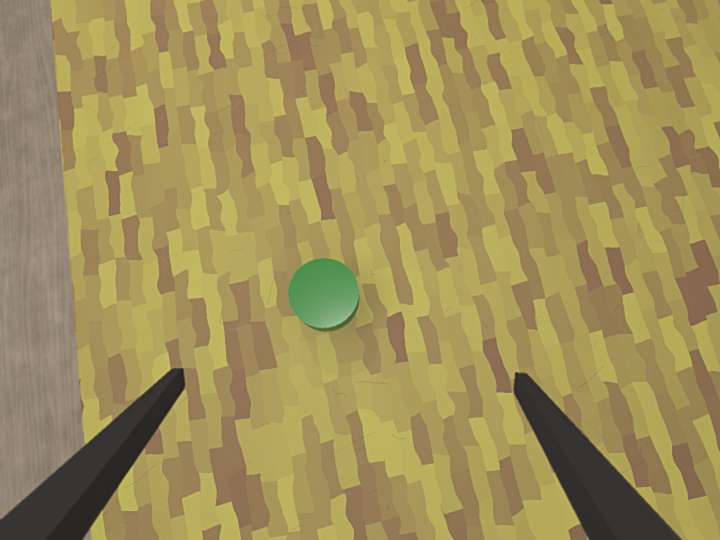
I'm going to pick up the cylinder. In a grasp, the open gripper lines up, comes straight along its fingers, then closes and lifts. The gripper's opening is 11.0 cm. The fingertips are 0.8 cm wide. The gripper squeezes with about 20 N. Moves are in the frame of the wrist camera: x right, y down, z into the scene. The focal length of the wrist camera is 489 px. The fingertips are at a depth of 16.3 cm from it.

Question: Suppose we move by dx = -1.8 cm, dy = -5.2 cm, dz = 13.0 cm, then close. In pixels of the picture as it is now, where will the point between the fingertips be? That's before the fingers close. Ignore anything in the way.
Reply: [322, 244]

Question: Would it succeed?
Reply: No.
